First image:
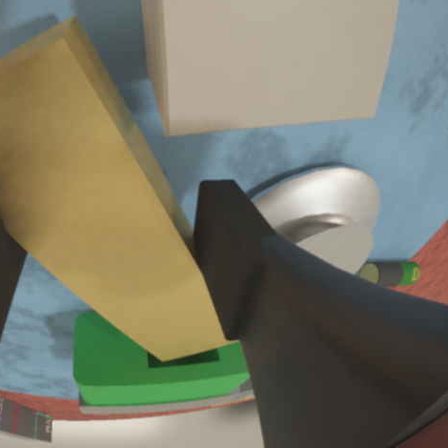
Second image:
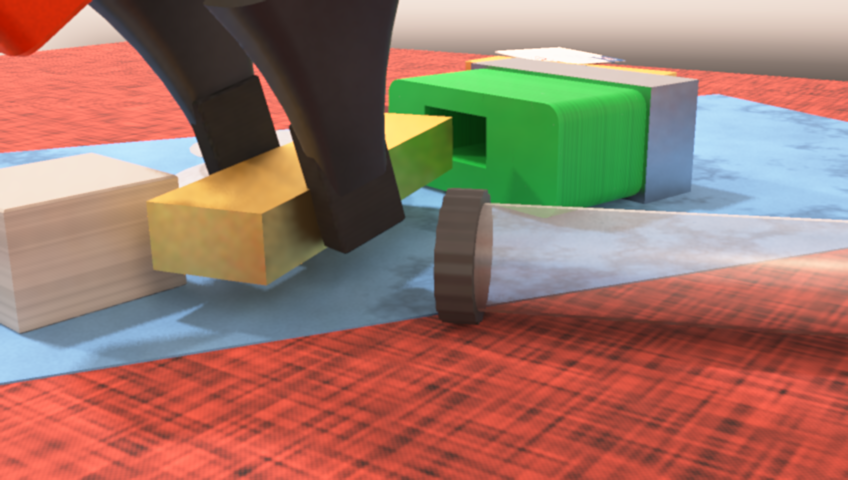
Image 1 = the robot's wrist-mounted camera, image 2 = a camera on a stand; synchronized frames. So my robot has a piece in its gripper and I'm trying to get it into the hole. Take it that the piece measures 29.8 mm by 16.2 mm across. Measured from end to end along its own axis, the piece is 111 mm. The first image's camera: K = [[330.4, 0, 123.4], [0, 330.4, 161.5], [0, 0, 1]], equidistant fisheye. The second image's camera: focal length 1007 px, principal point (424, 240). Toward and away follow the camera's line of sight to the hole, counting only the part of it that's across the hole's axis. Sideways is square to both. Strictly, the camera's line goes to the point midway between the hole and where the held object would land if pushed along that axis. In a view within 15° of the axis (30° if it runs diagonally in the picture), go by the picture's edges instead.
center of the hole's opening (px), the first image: (182, 347)
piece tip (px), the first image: (197, 333)
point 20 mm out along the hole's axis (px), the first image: (191, 329)
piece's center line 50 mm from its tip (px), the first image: (145, 270)
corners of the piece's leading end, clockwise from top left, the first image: (158, 324), (230, 303), (239, 340), (162, 361)
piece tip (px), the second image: (408, 139)
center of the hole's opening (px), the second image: (454, 136)
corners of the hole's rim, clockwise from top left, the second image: (424, 105), (486, 117), (486, 168), (425, 153)
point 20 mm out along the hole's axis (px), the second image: (406, 144)
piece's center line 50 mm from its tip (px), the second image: (335, 176)
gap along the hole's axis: 17.1 mm
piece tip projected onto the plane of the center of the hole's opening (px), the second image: (448, 132)
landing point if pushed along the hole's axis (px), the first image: (189, 348)
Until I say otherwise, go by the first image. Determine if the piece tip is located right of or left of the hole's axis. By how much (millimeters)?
right, 2.7 mm
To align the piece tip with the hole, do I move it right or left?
left
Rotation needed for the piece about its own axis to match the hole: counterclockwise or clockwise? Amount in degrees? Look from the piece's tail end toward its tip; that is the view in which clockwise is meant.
0 deg
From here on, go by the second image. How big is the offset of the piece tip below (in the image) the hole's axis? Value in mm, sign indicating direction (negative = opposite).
-1.4
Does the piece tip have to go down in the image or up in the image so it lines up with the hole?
down
